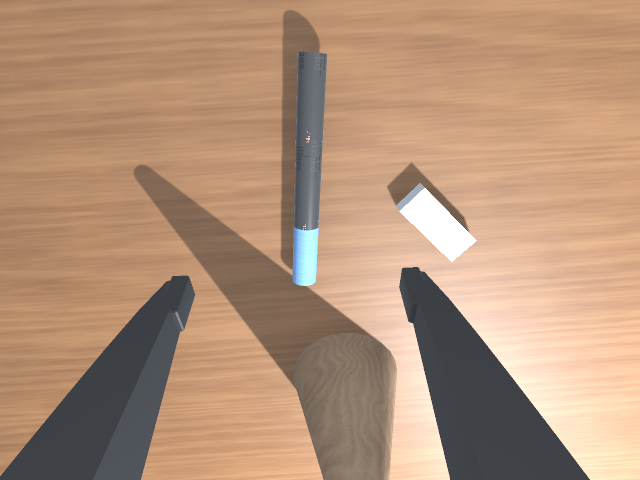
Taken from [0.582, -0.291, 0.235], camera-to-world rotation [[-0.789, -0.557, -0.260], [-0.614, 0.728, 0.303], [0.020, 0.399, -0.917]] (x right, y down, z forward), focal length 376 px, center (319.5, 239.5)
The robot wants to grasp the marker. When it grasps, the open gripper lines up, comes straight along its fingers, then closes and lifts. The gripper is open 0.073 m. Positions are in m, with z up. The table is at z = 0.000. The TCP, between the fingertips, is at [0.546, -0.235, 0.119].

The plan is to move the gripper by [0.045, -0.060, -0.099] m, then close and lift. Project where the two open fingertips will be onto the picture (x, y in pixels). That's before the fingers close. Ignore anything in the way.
[230, 58] and [373, 54]

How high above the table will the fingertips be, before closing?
0.020 m

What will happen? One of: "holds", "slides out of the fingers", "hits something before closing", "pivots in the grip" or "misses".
misses
